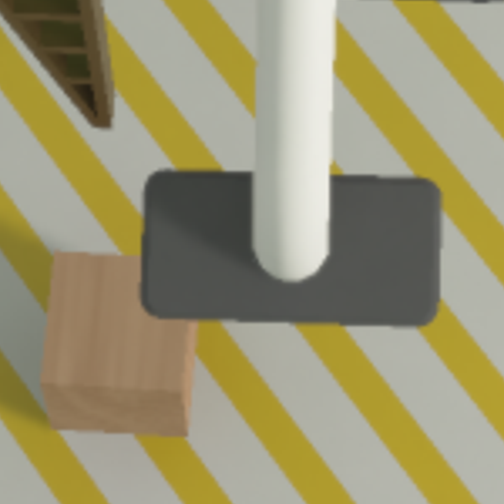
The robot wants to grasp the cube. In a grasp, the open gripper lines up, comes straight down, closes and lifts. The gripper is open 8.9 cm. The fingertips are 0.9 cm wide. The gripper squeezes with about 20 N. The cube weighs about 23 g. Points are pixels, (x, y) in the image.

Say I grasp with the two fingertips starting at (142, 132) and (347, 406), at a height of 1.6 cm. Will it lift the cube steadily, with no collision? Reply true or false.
false
